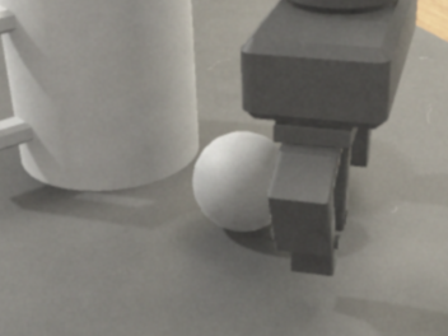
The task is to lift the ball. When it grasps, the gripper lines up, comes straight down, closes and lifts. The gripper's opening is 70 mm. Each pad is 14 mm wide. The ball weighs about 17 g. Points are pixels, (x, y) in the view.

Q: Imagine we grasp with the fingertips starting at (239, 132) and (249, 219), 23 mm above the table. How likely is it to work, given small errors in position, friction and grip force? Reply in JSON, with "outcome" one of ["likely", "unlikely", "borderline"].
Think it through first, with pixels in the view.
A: Way in: clear.
The fingers overlap it by 15 mm from their tips.
Width at the pads: 35 mm
Once gripped, the pads press on it about 10° from head-on.
Weight: about 17 g
Center of mass: (242, 181), 1 mm horizontally from the middle of where it's gripped
The pads can hold that.
Answer: {"outcome": "likely"}
